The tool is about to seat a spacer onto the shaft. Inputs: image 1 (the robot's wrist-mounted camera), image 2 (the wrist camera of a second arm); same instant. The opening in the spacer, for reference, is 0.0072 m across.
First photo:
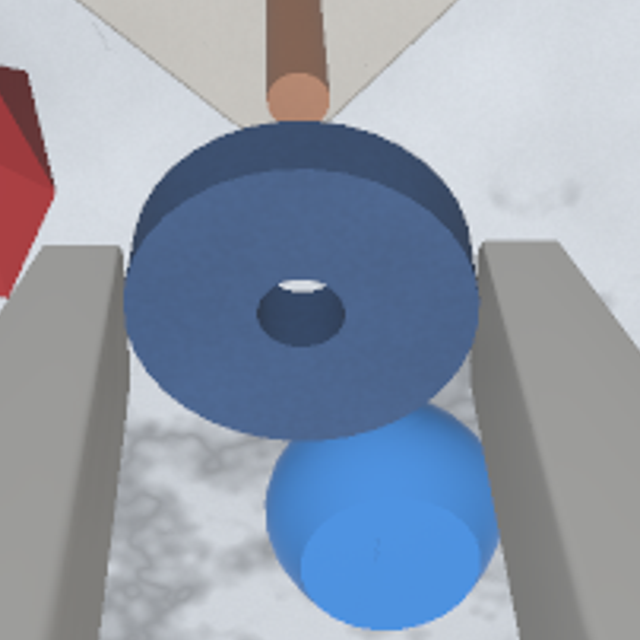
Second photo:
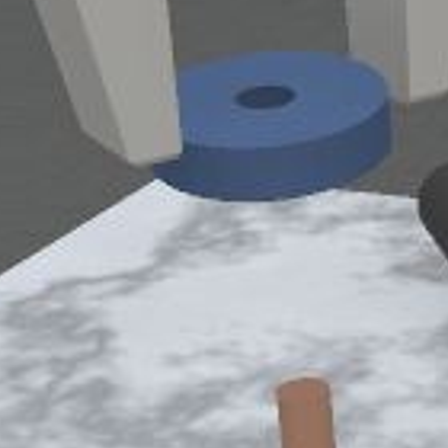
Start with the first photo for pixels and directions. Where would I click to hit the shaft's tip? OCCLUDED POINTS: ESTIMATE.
[298, 101]
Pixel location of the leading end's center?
[302, 259]
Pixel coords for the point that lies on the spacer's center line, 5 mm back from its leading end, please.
[301, 298]
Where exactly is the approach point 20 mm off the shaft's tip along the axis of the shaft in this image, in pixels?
[303, 204]
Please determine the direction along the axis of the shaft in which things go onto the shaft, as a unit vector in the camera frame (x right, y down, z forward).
[-0.03, -0.43, 0.90]
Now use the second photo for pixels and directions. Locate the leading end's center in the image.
[270, 150]
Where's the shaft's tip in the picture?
[303, 389]
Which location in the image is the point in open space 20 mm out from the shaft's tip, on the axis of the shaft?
[288, 239]
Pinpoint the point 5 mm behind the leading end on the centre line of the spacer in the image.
[266, 111]
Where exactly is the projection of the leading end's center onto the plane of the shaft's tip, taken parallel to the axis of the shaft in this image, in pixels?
[294, 385]
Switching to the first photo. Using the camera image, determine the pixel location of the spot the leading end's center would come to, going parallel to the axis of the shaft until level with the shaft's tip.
[294, 87]
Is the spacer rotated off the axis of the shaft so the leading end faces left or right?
right
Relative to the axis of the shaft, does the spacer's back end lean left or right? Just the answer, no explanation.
left
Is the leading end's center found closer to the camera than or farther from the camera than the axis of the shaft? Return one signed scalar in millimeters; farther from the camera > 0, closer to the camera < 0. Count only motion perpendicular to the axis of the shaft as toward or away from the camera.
-1.7
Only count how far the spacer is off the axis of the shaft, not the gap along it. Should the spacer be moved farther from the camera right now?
Yes
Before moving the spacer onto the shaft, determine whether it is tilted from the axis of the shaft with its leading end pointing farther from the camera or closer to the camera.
closer
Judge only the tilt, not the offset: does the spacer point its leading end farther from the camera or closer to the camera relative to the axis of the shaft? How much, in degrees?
5° closer
